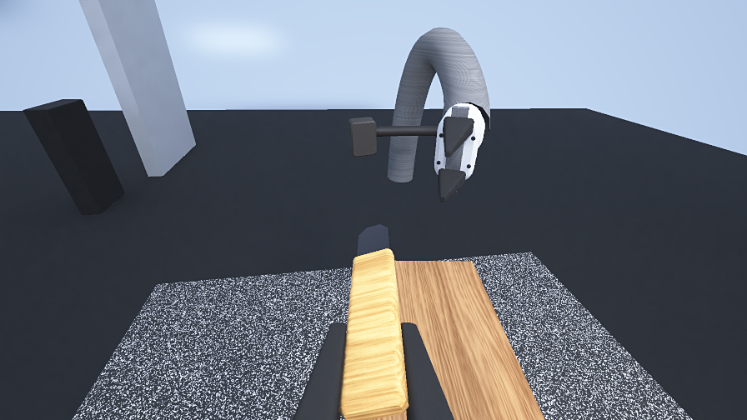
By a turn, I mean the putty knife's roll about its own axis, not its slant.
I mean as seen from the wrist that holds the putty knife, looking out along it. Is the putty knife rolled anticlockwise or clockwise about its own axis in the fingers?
anticlockwise
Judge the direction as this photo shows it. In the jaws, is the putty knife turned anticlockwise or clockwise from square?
anticlockwise
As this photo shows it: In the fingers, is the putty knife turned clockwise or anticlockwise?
anticlockwise
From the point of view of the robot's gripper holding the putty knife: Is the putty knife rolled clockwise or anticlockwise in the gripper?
anticlockwise
